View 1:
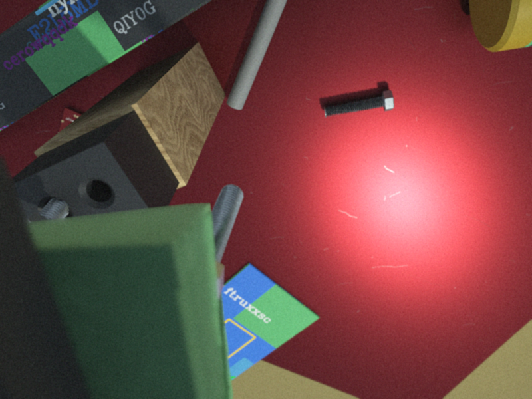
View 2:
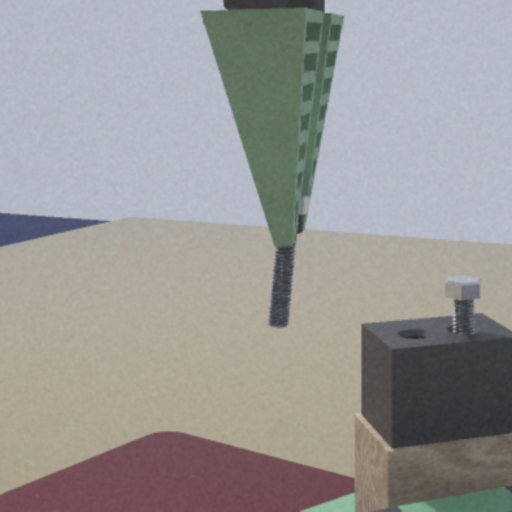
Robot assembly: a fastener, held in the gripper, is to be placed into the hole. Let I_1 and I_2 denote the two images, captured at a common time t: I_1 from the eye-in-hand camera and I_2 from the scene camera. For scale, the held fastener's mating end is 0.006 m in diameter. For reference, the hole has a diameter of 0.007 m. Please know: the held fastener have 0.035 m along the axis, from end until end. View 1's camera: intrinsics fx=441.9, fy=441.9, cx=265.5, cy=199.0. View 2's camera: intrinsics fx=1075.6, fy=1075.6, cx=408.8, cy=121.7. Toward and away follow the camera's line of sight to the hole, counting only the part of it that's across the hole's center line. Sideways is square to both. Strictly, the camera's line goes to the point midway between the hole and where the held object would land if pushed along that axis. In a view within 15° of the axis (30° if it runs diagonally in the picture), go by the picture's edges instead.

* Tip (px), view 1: (232, 193)
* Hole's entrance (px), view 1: (96, 193)
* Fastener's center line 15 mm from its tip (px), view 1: (219, 226)
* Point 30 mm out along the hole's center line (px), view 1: (42, 261)
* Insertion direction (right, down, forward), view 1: [0.04, -0.49, 0.87]
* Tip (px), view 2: (277, 325)
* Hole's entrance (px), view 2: (414, 334)
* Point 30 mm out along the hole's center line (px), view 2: (414, 222)
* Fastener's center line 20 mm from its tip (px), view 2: (285, 251)
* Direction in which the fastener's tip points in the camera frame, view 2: [-0.10, 0.99, 0.03]
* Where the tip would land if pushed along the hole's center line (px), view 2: (277, 332)
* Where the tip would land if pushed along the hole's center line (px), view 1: (233, 190)

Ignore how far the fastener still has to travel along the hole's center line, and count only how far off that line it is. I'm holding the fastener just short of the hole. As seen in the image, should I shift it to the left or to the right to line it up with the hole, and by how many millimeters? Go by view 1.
To the left, 31.0 mm

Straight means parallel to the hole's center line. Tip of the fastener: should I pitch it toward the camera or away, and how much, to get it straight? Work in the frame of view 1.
Away, 5°

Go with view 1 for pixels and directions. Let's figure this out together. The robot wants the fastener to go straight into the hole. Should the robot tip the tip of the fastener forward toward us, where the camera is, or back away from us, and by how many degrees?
Back away from us, 5 degrees.

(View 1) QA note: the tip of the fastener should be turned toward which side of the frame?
Left

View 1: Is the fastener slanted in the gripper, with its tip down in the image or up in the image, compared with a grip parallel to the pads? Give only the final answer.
Up

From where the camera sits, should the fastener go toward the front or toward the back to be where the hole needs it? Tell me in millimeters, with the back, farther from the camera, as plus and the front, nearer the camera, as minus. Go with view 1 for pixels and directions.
+19.7 mm

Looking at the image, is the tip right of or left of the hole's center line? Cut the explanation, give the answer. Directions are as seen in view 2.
Left

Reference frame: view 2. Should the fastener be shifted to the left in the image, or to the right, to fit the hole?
It should be shifted to the right.
